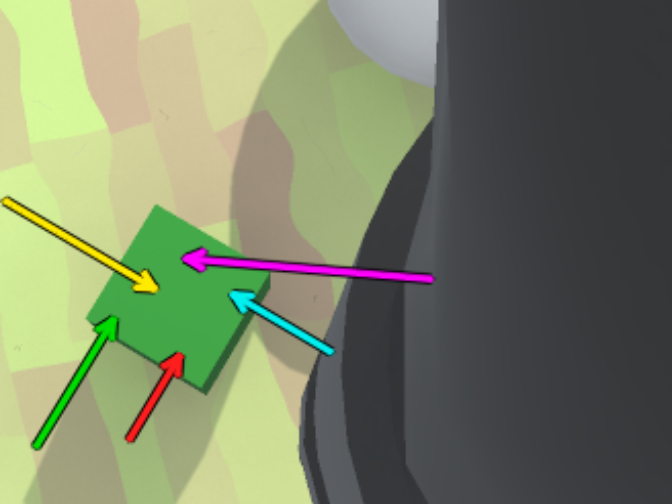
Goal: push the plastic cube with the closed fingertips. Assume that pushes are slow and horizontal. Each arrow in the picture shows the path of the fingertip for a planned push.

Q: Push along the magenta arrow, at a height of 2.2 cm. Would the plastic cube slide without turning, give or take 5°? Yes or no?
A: No

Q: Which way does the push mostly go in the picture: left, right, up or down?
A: left

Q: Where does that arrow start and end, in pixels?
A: From [430, 278] to [186, 258]
